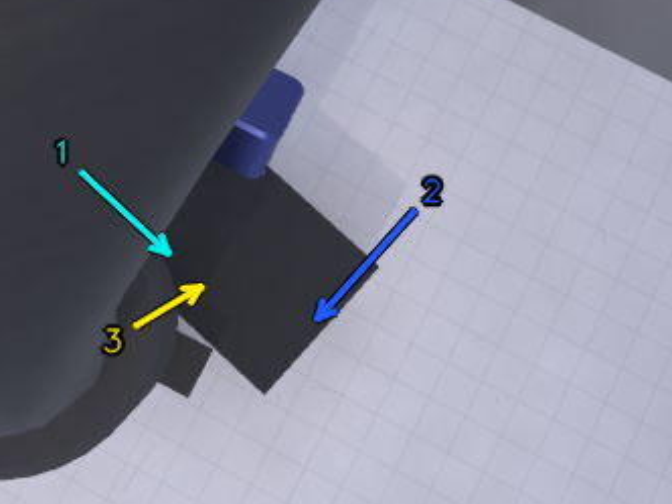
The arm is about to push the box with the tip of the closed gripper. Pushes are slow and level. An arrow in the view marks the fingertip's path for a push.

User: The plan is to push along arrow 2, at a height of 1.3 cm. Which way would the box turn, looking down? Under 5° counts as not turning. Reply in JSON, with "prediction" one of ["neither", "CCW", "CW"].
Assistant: {"prediction": "CW"}
